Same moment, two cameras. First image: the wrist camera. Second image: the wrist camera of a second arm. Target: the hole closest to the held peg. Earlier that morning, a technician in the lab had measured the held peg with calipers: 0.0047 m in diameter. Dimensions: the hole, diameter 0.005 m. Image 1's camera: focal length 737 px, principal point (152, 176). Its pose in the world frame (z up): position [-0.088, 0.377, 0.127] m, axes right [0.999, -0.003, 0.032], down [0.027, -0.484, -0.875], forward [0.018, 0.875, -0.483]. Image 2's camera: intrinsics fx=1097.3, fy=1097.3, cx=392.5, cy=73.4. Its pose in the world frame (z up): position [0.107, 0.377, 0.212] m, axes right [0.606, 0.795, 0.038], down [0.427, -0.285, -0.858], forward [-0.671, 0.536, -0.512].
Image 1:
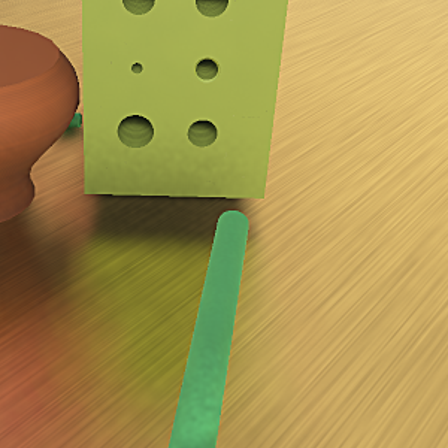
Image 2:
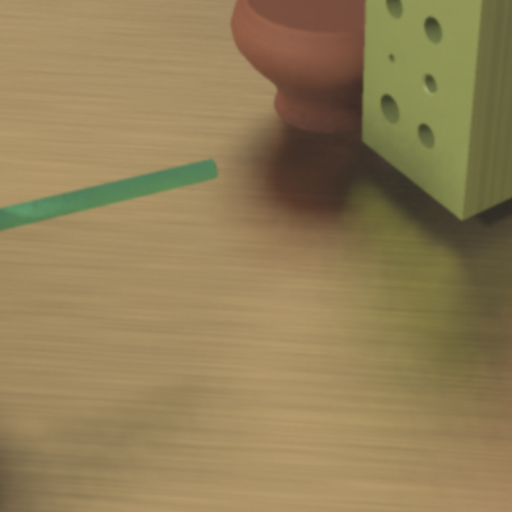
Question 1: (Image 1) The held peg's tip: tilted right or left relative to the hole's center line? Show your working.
Tip at (233, 222)
30 mm back along its center line: (208, 356)
If it were straight, that would be at (259, 360)
The difference has a component of 48.4 px left
At about 8.57 px/mm, that's 48.4 / 8.57 = 5.6 mm
Its rear end leans asin(5.6 / 30) = 11° that way, so its tip points right
Answer: right
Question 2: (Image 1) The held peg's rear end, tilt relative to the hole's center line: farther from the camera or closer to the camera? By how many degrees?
3° closer
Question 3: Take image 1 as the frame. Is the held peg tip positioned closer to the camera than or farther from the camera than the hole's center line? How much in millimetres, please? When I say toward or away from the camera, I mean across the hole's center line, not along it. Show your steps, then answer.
Image 1: tip at (233, 222), hole at (207, 70)
Image 2: tip at (214, 168), hole at (429, 84)
Let g be the gap along the axis, d the offset away from image 1's camera, and s the offset to the right in image 1
s ≈ -0.3 mm
In image 1 it looks 23.3 mm out along the axis: 0.36 g + 0.93 d = 23.3
In image 2 it looks 51.7 mm out along the axis: 0.83 g + 0.24 d - 0.51 s = 51.7
Solving: g = 61.8 mm, d = 1.1 mm
Answer: 1.1 mm farther
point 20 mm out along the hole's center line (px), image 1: (213, 105)
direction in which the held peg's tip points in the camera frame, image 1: [0.19, -0.47, 0.86]
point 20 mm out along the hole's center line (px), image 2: (366, 108)
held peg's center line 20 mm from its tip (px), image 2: (126, 189)
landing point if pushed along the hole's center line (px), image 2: (429, 87)
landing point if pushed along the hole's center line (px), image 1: (206, 74)
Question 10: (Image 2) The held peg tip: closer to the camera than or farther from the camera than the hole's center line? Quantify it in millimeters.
0.7 mm farther
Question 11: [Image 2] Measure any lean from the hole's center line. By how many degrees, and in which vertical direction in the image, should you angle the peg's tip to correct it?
7° up
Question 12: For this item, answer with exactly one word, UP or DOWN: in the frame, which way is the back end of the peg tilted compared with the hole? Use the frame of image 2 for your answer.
UP
